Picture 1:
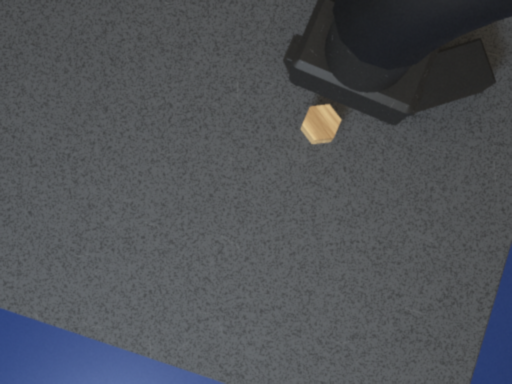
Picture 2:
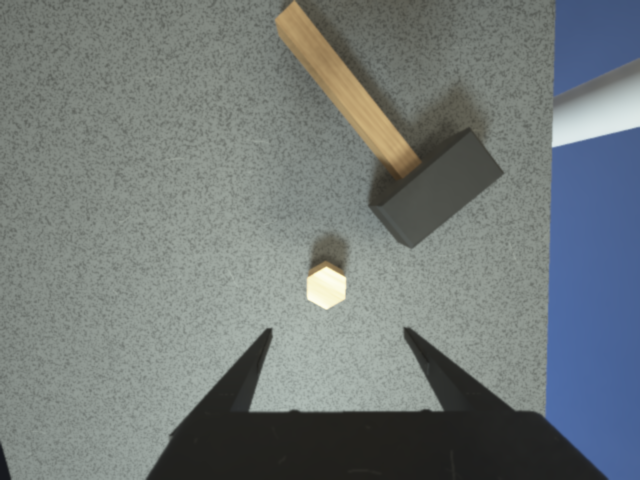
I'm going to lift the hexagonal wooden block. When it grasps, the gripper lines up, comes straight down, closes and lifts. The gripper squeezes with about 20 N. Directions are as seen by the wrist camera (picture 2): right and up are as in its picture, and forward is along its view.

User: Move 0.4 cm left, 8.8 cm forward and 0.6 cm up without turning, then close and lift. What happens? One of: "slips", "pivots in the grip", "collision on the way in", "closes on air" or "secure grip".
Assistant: closes on air

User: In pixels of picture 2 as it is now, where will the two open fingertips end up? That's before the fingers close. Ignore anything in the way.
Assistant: (285, 293) and (369, 292)

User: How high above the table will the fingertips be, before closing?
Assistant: 3.2 cm

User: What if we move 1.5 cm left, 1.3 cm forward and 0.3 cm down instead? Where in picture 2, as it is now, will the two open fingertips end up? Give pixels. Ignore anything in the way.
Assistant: (252, 330) and (373, 329)

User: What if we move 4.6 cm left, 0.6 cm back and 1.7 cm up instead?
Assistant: (190, 305) and (325, 304)

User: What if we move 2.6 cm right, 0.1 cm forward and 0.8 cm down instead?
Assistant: (317, 344) and (446, 344)

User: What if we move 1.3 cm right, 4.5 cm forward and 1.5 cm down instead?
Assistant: (299, 332) and (401, 331)

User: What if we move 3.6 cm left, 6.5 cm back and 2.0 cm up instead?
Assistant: (138, 338) and (358, 337)

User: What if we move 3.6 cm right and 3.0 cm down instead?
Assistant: (333, 384) and (464, 383)

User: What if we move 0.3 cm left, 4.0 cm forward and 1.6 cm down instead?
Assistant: (277, 335) and (382, 335)

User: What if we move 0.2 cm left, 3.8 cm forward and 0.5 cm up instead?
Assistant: (278, 307) and (384, 307)
